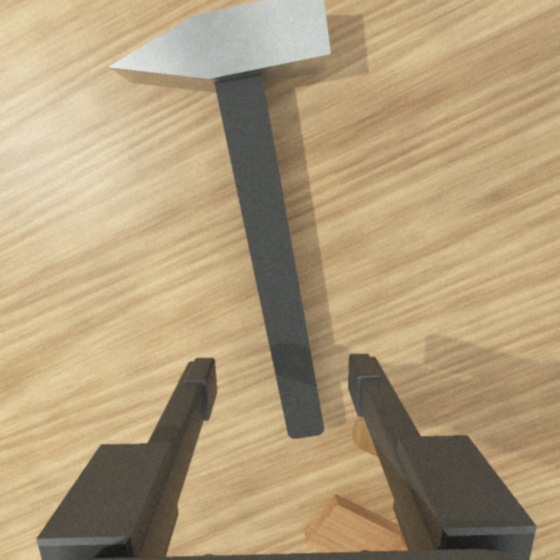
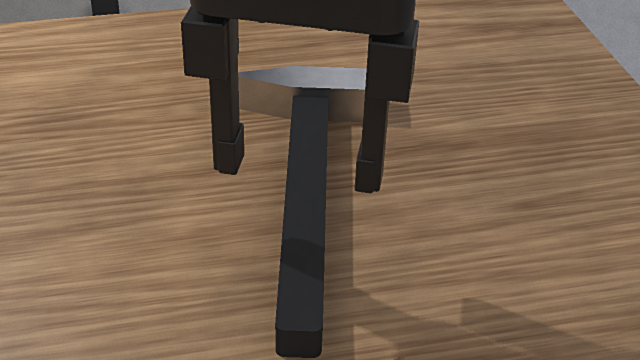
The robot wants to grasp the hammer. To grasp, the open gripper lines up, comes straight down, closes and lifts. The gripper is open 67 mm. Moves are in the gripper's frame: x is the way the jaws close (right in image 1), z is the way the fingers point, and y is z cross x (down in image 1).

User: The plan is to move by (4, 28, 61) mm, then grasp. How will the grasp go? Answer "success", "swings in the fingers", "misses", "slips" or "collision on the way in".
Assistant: swings in the fingers

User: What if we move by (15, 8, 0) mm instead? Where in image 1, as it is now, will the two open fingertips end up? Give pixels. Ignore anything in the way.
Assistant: (247, 388) and (377, 384)

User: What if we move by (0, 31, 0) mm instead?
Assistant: (220, 428) and (346, 425)

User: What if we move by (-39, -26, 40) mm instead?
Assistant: (159, 303) and (271, 300)

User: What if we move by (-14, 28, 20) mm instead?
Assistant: (201, 400) and (315, 397)
